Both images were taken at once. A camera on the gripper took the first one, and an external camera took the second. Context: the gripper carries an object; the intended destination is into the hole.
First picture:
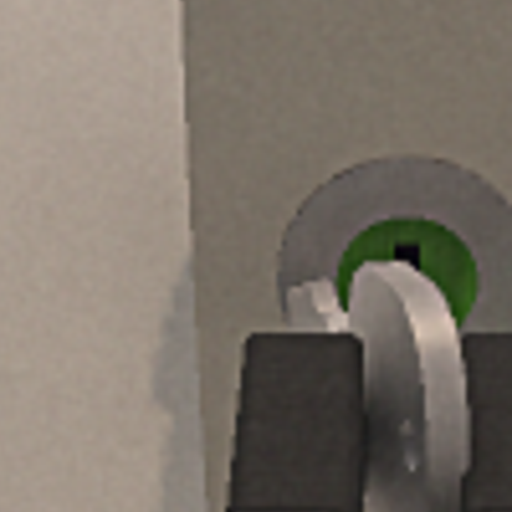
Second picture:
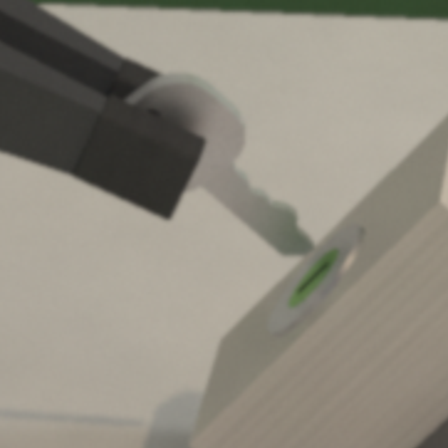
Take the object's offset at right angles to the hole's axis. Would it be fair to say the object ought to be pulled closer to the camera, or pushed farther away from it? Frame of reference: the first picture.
pulled

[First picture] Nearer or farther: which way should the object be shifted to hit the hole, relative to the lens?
Nearer

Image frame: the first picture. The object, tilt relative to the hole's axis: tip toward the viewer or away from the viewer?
away

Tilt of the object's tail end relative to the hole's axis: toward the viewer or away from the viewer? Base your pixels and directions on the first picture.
toward

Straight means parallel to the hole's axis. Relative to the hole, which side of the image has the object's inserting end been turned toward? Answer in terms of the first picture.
Left

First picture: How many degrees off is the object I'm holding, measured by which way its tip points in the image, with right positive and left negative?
-15°

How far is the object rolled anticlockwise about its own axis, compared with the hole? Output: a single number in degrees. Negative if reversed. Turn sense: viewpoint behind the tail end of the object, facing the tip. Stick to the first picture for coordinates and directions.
0
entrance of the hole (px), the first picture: [407, 282]
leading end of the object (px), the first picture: [298, 299]
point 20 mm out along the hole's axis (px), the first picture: [407, 367]
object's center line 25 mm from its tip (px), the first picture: [359, 366]
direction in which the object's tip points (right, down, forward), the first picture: [-0.28, -0.19, 0.94]
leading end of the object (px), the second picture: [309, 249]
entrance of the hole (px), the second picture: [313, 278]
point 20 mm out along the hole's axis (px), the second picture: [235, 214]
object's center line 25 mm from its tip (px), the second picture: [226, 177]
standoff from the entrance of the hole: 2 mm
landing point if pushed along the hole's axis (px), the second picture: [316, 255]
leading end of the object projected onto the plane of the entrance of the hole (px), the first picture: [299, 292]
